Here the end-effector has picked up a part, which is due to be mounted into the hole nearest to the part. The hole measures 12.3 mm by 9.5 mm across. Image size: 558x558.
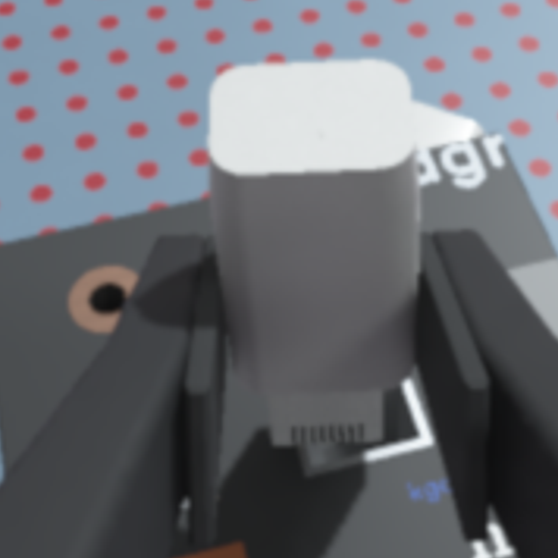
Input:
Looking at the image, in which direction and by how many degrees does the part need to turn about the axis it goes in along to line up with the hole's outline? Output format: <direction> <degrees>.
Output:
counterclockwise 14
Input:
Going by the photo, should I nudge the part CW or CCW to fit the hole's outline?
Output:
Nudge it 14° CCW.
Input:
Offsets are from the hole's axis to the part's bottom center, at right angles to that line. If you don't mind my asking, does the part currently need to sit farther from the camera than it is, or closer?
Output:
farther
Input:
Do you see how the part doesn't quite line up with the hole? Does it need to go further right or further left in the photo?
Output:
It needs to go further right.
